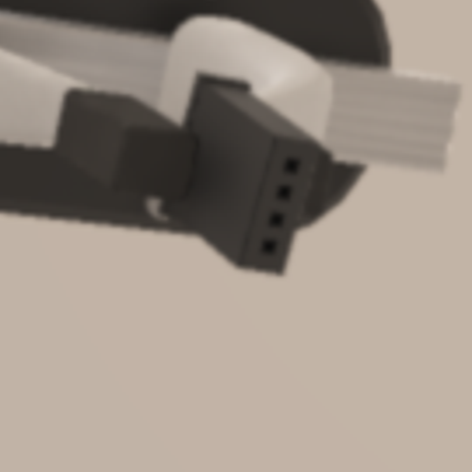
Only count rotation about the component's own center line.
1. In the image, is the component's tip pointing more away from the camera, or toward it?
toward
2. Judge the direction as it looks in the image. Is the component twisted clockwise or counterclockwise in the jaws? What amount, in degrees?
3° clockwise
